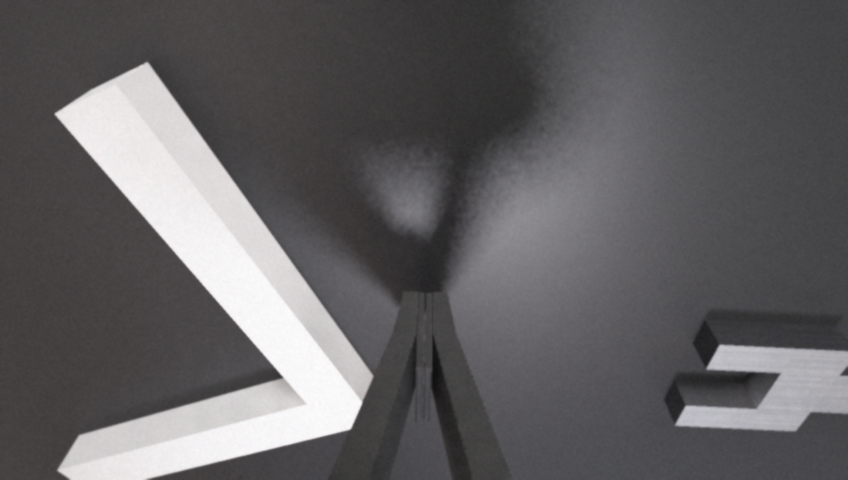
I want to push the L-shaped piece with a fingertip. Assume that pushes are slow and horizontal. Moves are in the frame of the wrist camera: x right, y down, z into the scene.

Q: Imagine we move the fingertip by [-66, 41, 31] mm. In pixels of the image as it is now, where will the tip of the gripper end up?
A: [239, 420]

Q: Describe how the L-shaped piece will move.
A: It slides, and turns clockwise by about 30° (seen from above).
